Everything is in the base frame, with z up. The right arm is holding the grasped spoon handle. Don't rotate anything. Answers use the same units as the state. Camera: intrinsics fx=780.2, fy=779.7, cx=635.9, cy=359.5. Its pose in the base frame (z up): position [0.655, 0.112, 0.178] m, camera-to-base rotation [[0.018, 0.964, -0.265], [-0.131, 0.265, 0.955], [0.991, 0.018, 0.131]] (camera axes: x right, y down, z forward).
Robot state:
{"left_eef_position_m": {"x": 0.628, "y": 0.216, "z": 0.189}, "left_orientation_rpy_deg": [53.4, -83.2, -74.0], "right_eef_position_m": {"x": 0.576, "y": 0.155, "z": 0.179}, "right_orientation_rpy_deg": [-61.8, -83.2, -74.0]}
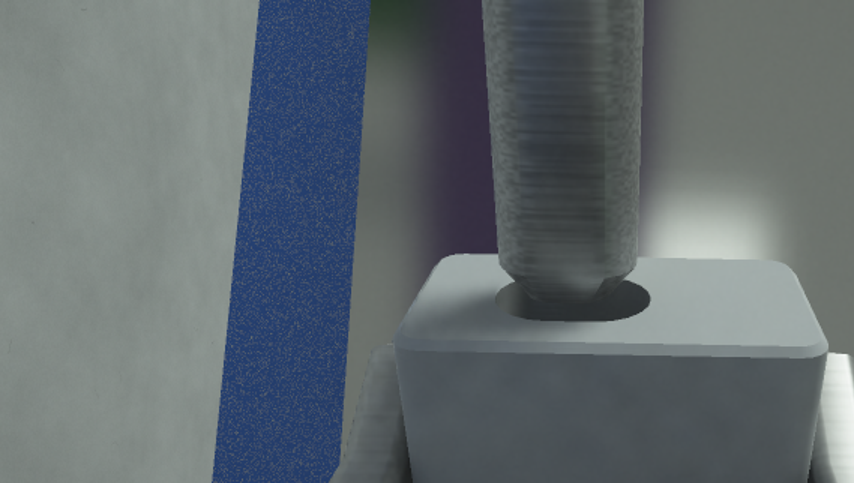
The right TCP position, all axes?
{"x": 0.576, "y": 0.155, "z": 0.179}
